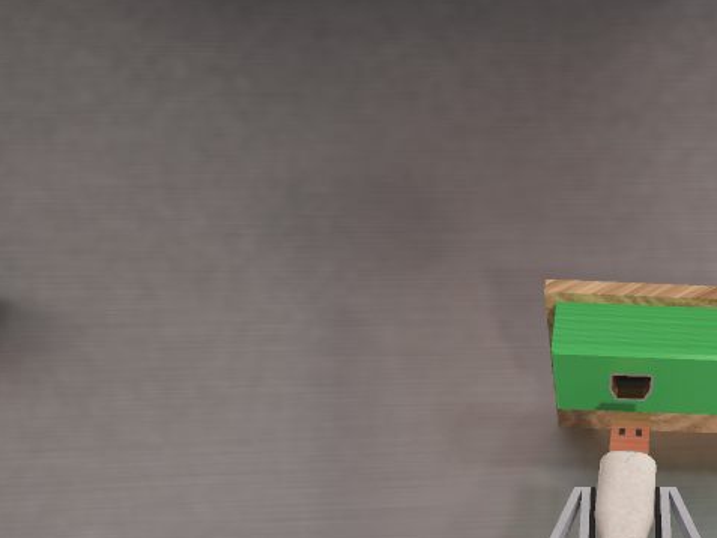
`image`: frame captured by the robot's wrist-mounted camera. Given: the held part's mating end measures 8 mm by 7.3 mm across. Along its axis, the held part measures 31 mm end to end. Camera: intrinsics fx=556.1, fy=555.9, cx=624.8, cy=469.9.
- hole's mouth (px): [630, 387]
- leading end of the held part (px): [631, 421]
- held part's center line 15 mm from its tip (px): [627, 479]
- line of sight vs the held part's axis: 53°
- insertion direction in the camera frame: [0.01, -0.85, 0.53]
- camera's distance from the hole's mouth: 12.3 cm
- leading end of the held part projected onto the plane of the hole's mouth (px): [632, 400]
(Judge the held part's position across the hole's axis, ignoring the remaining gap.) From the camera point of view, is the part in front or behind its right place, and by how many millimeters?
Behind, 4.5 mm
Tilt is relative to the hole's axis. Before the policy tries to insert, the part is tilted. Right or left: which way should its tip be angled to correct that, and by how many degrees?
Left, 3 degrees
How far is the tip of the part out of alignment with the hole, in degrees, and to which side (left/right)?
3 degrees, right
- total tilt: 3°
